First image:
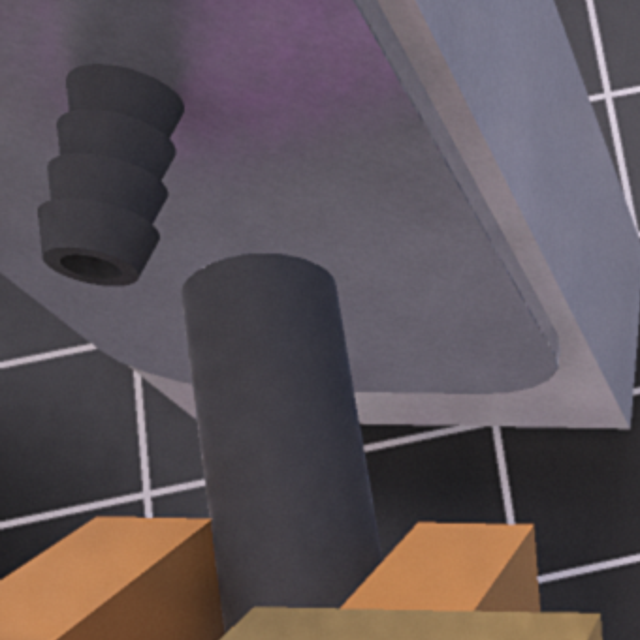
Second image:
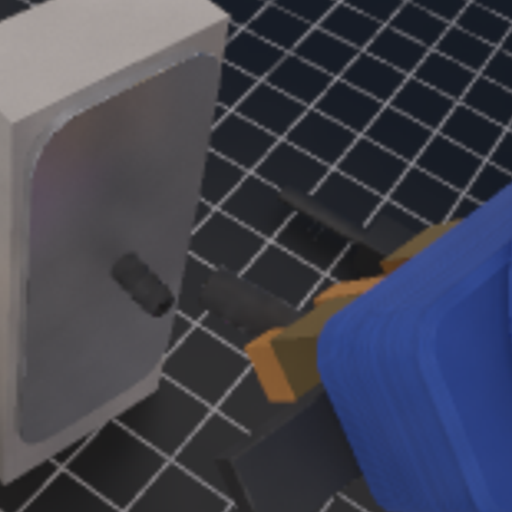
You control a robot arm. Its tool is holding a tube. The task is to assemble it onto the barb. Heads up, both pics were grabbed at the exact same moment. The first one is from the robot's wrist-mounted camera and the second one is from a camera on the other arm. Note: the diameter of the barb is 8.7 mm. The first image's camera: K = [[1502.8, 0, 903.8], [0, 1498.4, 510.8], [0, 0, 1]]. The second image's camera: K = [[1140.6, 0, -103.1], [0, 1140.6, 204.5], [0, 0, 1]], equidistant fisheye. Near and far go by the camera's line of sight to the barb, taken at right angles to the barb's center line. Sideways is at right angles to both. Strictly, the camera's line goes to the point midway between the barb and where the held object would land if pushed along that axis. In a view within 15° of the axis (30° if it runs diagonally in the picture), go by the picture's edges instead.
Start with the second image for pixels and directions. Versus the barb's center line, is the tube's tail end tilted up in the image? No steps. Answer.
yes

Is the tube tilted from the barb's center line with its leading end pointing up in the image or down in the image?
down

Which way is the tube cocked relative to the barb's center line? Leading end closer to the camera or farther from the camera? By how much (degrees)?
closer, 8 degrees

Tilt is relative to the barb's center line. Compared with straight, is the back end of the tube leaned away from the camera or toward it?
Away from the camera

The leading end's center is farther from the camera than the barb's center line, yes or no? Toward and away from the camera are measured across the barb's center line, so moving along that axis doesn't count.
yes

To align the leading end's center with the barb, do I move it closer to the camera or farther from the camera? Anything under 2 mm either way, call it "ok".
closer
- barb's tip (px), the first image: (91, 267)
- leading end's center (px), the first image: (259, 289)
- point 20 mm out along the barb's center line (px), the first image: (42, 508)
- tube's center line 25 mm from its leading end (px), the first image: (304, 585)
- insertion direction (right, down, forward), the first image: [0.02, -0.95, 0.30]
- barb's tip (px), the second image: (164, 307)
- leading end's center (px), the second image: (210, 285)
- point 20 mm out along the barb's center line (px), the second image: (218, 363)
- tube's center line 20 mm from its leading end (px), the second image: (279, 325)
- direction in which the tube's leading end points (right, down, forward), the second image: [-0.74, -0.45, 0.49]
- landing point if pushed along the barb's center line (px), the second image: (205, 281)
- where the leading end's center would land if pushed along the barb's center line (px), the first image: (262, 270)

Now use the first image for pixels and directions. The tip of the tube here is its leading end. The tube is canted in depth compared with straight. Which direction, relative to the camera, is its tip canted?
Away from the camera

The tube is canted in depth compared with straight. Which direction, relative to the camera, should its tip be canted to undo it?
Toward the camera
